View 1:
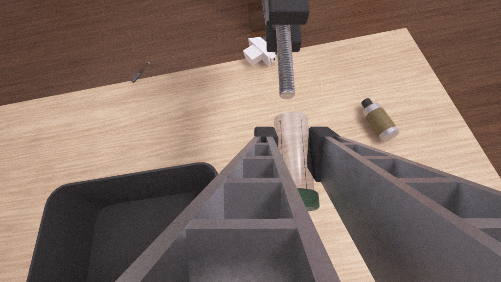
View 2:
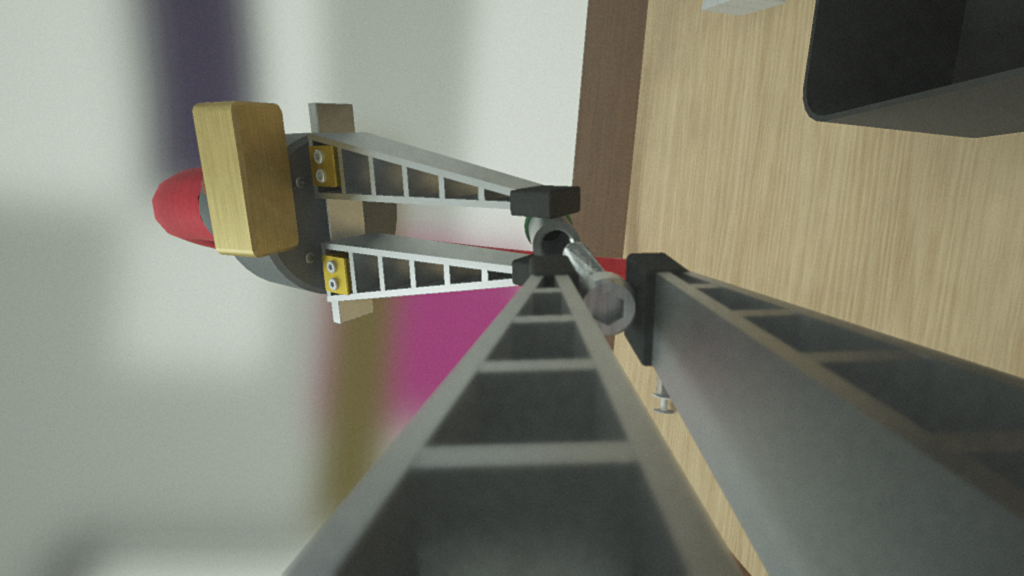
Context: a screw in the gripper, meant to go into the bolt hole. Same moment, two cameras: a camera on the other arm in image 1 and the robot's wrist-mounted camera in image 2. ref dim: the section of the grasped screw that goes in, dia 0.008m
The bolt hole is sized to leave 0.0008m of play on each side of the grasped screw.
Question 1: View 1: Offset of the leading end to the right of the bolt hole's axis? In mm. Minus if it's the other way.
-0.9
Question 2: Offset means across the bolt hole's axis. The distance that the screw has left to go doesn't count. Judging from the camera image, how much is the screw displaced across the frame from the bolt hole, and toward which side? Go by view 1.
0.9 mm toward the left
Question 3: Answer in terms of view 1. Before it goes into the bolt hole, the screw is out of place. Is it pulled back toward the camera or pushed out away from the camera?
Pushed out
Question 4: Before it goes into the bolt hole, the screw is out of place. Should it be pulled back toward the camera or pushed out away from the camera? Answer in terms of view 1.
Pulled back
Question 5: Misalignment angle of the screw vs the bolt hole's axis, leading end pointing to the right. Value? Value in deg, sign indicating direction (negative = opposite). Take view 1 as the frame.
0
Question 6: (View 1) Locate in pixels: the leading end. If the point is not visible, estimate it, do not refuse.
(287, 95)
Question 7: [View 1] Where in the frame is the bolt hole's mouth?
(290, 119)
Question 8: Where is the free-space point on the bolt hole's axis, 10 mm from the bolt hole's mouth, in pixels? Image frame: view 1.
(289, 100)
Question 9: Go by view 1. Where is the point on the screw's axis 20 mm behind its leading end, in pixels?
(285, 62)
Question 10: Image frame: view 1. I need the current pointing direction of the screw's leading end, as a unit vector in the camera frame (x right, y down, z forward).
[0.00, 0.93, -0.37]
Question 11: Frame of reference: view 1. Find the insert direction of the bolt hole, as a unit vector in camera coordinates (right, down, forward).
[0.00, 0.93, -0.37]
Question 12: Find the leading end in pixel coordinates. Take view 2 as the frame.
(575, 254)
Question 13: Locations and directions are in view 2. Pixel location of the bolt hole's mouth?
(556, 245)
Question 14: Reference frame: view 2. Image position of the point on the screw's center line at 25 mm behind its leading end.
(588, 274)
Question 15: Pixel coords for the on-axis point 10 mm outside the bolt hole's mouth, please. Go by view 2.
(559, 251)
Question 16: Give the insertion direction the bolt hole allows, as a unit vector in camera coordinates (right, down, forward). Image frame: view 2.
[-0.01, -0.27, 0.96]
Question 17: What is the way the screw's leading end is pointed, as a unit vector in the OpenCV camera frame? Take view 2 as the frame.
[-0.01, -0.27, 0.96]
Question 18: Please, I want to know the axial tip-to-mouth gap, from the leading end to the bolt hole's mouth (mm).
15.4 mm
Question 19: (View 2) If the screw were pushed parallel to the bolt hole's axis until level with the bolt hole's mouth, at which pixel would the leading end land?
(570, 244)
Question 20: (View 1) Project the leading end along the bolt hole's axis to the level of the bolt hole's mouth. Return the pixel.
(289, 123)
